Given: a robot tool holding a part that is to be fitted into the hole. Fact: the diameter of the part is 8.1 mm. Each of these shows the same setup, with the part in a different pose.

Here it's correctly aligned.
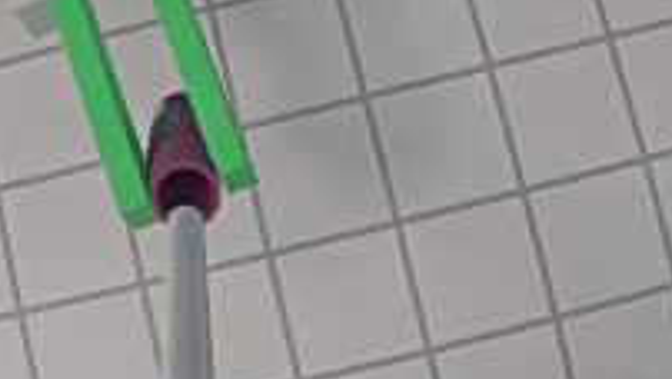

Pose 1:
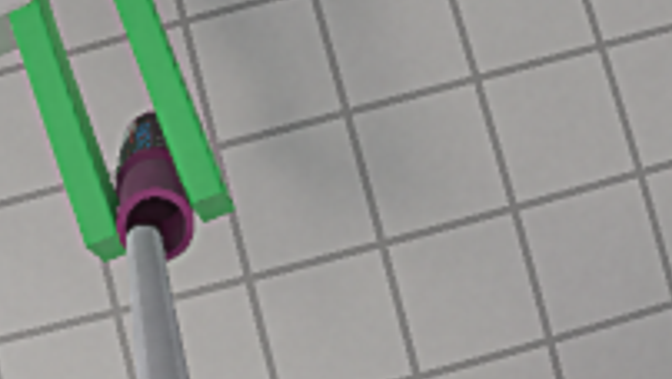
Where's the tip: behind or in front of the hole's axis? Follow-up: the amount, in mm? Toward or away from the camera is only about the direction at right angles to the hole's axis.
behind, 3 mm
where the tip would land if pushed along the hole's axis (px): [143, 238]
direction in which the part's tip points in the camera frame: [-0.11, -0.18, 0.98]

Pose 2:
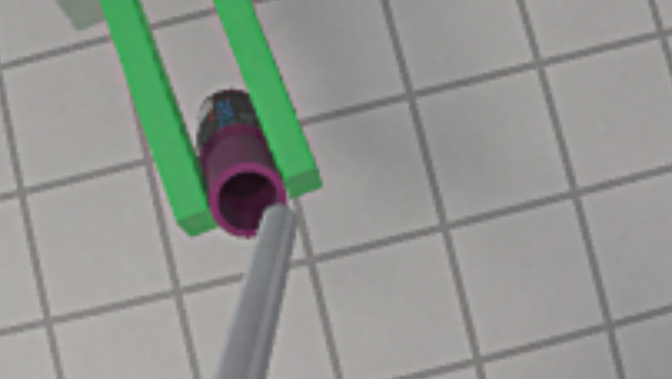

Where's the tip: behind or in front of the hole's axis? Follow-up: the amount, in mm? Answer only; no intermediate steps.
behind, 5 mm
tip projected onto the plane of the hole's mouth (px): [278, 216]
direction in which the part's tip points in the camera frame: [0.11, -0.22, 0.97]

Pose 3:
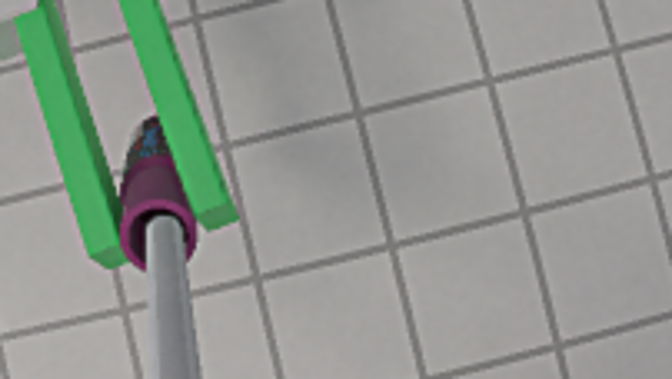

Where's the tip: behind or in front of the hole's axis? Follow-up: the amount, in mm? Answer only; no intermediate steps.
in front, 1 mm
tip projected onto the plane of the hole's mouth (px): [164, 231]
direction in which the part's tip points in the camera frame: [-0.08, -0.20, 0.98]

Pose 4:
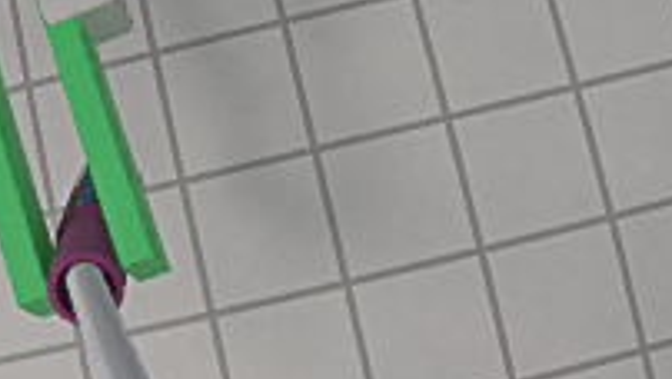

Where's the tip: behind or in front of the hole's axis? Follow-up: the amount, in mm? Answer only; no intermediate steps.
in front, 3 mm
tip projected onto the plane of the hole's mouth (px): [85, 277]
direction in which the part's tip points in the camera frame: [-0.21, -0.12, 0.97]

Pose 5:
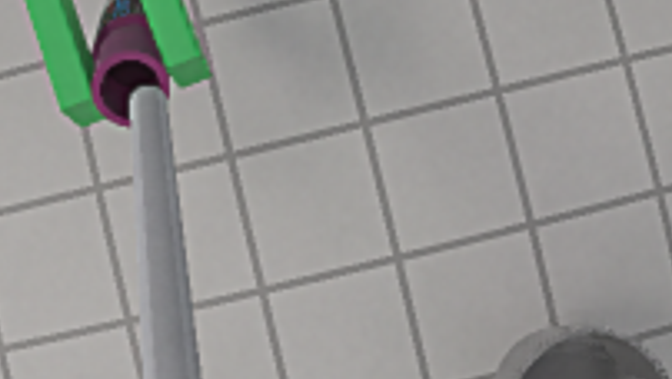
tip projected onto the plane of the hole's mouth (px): [149, 89]
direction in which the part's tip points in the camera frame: [-0.10, -0.42, 0.90]

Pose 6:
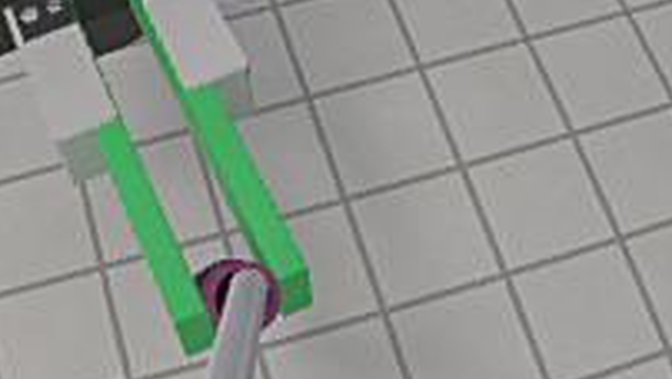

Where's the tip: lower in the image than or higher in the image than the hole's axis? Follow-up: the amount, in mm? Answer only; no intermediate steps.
higher, 3 mm
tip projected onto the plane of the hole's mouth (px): [244, 286]
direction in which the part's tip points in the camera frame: [0.06, -0.11, 0.99]

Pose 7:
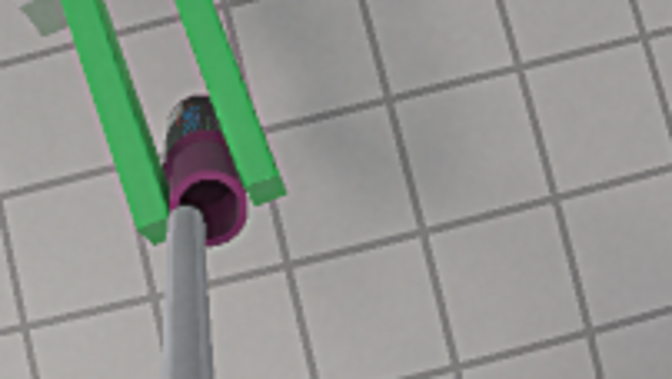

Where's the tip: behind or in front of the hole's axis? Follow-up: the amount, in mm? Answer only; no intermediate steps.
behind, 3 mm
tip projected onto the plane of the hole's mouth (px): [185, 223]
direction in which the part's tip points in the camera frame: [-0.04, -0.22, 0.98]
